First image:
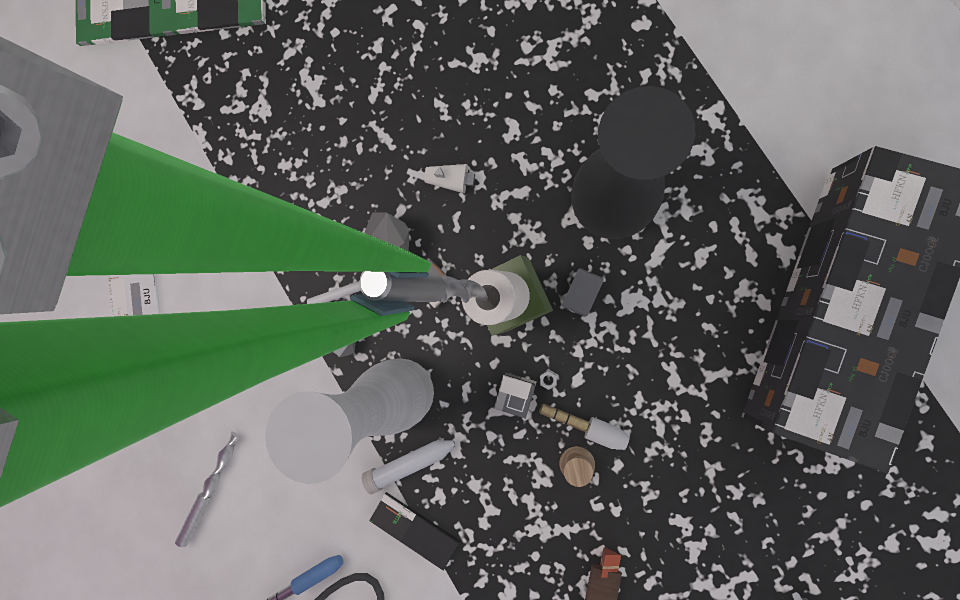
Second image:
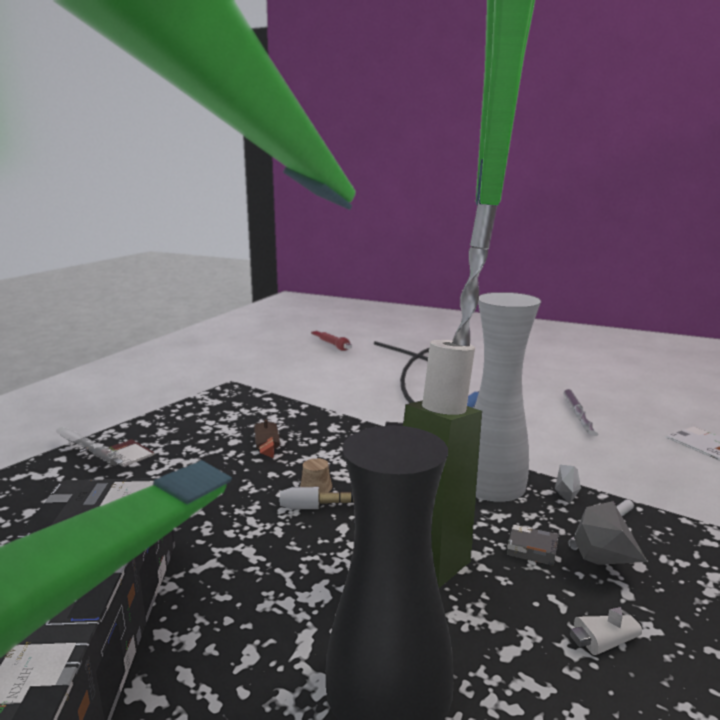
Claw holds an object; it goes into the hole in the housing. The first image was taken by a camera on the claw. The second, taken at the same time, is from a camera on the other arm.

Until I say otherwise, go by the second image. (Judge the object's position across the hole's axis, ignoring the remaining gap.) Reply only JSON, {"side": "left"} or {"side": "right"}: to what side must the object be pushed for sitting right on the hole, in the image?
{"side": "left"}
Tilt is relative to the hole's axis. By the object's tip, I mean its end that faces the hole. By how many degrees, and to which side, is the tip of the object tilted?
3° to the left
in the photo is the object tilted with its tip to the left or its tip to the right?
left
